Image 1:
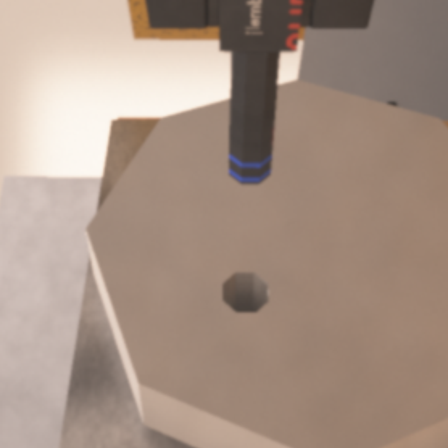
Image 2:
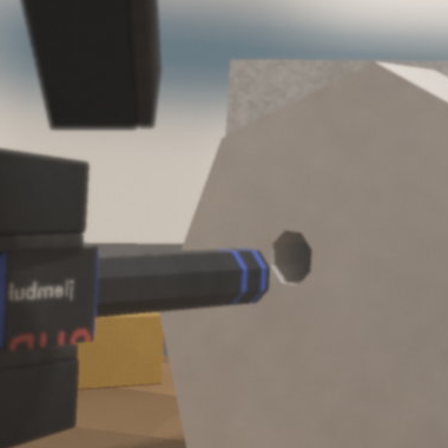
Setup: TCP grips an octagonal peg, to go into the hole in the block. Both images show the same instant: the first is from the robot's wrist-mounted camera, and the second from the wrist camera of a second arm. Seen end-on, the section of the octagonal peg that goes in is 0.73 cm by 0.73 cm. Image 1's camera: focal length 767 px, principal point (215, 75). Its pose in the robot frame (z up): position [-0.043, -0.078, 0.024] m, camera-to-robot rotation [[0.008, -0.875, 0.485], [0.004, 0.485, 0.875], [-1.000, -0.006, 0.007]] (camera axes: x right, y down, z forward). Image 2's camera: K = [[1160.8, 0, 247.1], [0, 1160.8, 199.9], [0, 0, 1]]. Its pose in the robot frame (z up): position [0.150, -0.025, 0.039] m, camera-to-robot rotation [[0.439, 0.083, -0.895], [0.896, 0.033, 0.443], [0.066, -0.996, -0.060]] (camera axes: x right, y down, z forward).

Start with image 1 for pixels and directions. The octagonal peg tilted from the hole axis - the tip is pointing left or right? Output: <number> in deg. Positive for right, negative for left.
0
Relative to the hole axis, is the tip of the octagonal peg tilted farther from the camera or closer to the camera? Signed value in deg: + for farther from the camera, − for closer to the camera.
0
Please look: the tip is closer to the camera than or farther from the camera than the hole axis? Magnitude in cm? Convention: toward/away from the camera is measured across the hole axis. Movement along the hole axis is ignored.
farther, 1.12 cm
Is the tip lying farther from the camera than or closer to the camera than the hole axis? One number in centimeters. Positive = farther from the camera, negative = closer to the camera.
1.12
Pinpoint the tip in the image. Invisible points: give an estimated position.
(249, 168)
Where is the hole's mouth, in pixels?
(245, 292)
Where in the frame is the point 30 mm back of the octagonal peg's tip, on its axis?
(256, 33)
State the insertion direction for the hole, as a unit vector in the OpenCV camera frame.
[0.00, 0.75, 0.66]
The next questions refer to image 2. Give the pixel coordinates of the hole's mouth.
(291, 257)
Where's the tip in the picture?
(250, 275)
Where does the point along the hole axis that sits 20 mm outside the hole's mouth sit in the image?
(198, 262)
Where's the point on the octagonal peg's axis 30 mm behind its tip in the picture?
(74, 287)
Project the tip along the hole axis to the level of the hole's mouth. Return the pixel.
(346, 269)
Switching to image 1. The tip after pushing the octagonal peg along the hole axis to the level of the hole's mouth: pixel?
(246, 240)
